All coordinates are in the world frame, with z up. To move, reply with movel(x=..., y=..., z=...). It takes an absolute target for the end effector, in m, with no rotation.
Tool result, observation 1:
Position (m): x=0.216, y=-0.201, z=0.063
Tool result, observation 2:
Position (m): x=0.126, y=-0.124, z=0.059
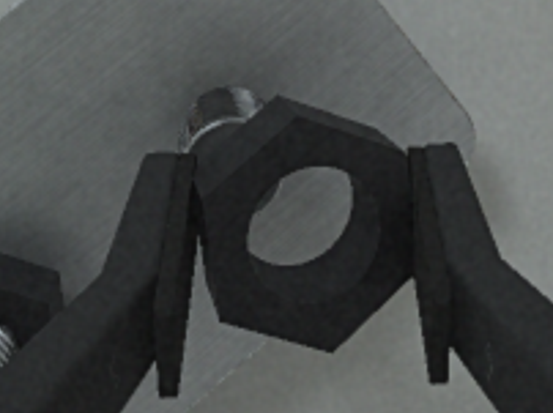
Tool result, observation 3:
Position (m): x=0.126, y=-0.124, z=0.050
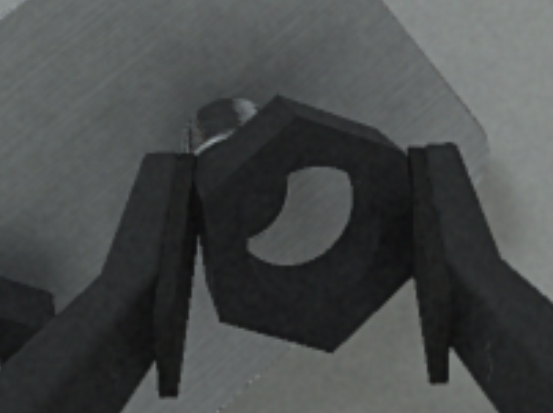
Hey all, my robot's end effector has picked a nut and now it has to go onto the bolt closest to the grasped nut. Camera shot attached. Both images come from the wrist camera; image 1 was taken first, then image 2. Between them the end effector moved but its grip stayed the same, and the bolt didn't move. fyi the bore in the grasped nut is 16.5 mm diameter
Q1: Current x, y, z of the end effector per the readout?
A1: x=0.126, y=-0.124, z=0.050

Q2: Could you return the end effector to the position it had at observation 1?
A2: movel(x=0.216, y=-0.201, z=0.063)
